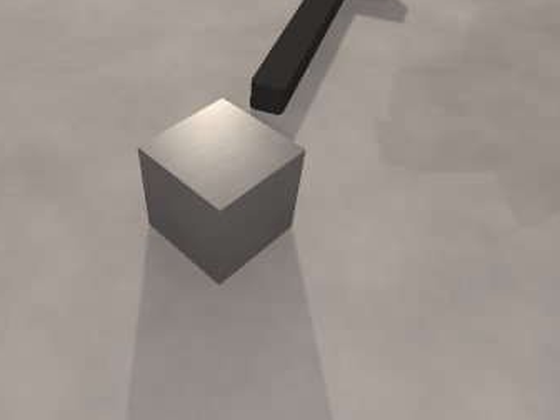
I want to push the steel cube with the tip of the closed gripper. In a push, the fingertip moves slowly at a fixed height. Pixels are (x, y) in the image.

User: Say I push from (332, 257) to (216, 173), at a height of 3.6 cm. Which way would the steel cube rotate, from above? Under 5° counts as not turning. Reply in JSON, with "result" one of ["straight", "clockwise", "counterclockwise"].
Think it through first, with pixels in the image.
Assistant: In the image, it goes mostly left.
The center of mass is at (220, 190). Projected to the push's height, it's at (221, 161).
The push's line passes below the center of mass.
Pushing left, below the center of mass, turns it clockwise.
Answer: {"result": "clockwise"}
